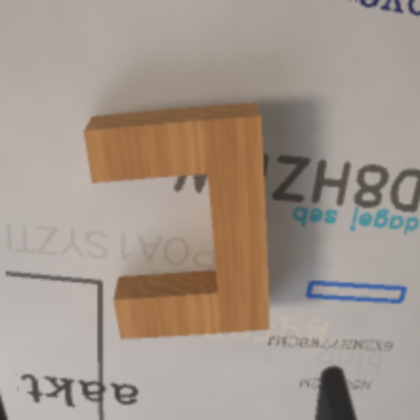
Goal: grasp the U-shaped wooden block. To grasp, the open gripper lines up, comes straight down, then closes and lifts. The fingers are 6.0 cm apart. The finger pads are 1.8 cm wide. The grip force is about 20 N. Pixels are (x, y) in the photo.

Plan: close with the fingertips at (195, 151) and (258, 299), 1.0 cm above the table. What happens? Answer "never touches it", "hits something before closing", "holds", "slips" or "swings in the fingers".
hits something before closing
